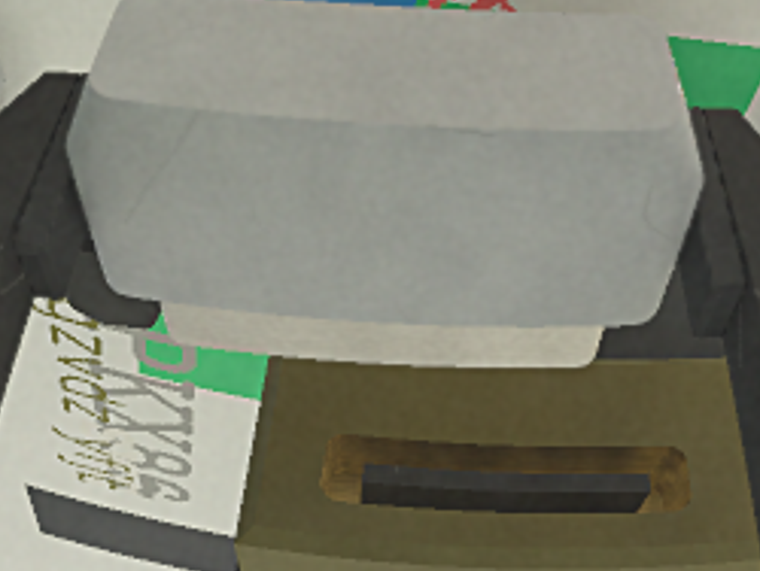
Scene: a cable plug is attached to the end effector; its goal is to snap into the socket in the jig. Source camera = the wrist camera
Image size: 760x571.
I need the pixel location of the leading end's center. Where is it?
(381, 329)
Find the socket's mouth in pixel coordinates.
(509, 478)
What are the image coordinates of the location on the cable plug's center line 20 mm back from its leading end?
(384, 177)
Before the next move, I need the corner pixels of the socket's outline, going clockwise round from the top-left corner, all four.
(327, 431), (684, 445), (693, 510), (318, 498)
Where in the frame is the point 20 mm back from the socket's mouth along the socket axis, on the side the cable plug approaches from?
(542, 382)
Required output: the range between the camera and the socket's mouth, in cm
10.3 cm
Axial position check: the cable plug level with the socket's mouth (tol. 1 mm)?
no
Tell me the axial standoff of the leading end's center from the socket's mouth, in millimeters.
21.0
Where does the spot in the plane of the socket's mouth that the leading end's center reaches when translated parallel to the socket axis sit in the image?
(372, 438)
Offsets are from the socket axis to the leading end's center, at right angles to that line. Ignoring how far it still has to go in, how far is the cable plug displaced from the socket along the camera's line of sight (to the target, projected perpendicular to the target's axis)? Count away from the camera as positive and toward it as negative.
+1.9 mm
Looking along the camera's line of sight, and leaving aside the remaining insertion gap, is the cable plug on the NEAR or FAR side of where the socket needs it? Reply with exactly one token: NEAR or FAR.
FAR
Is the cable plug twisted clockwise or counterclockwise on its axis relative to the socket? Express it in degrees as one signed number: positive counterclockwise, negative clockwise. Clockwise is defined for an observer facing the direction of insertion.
2
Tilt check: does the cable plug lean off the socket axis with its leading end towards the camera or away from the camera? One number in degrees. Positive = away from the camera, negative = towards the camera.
1
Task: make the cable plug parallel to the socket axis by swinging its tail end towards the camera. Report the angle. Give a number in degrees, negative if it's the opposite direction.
-1
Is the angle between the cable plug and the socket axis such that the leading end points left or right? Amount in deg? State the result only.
2° right
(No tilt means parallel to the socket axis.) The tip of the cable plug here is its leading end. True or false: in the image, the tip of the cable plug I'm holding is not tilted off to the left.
True
